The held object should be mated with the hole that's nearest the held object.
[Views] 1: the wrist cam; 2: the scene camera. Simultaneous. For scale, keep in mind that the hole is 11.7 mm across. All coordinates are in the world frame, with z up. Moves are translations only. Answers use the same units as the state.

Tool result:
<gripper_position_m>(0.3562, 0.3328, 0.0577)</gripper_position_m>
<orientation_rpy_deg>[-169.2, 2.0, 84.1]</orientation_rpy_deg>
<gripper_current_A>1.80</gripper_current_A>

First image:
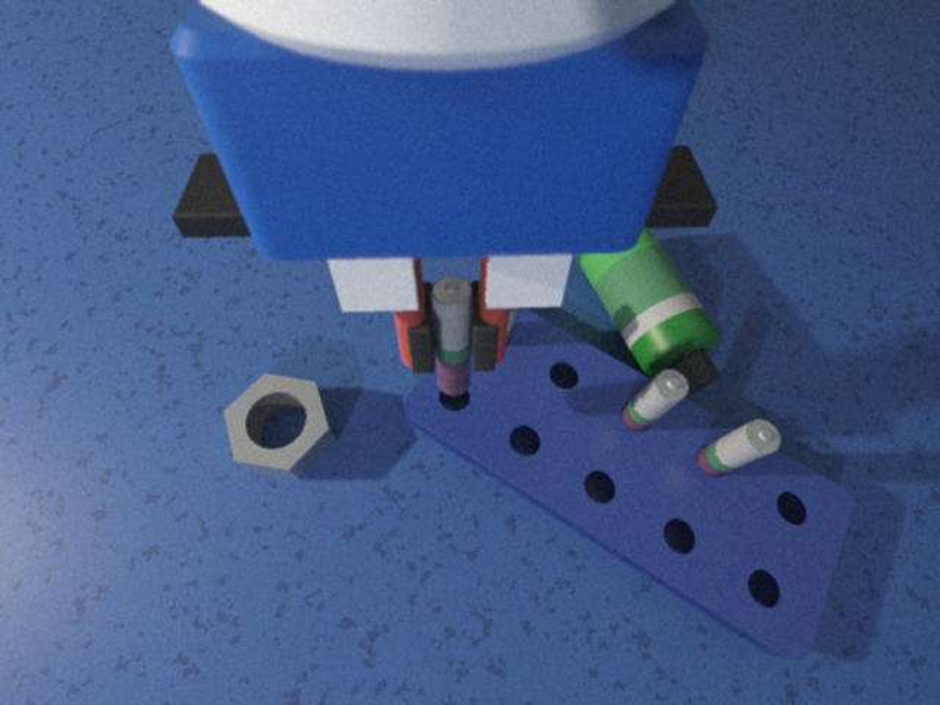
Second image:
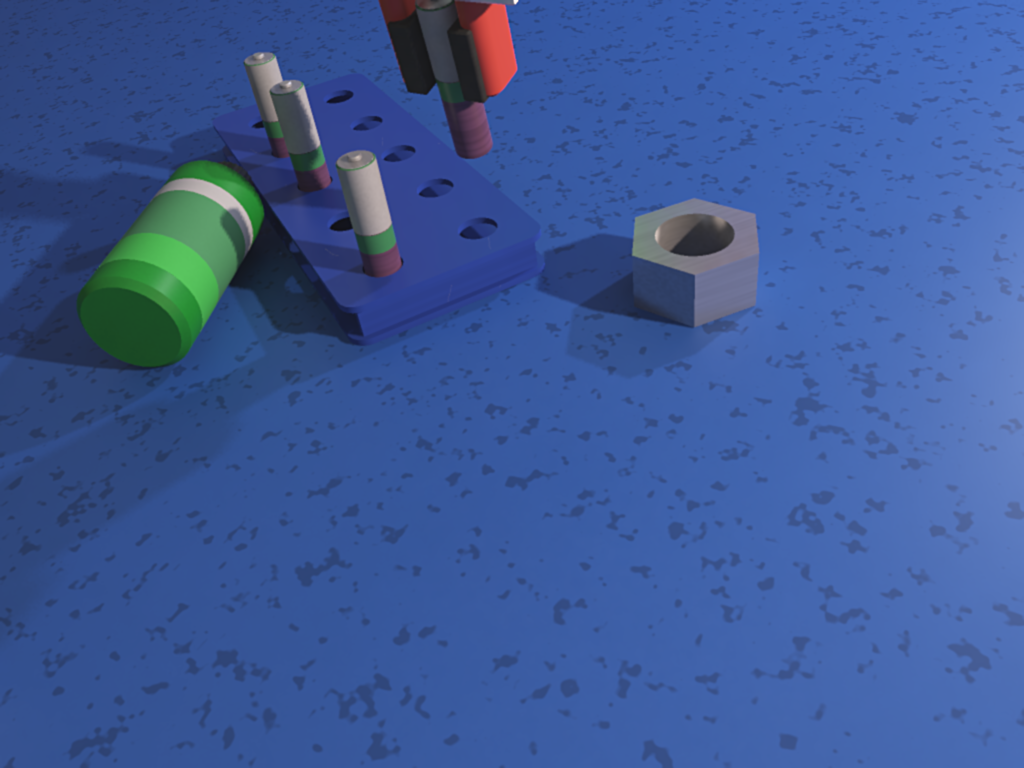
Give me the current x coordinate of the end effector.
0.3562 m

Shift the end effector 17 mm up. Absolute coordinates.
(0.3562, 0.3328, 0.0747)
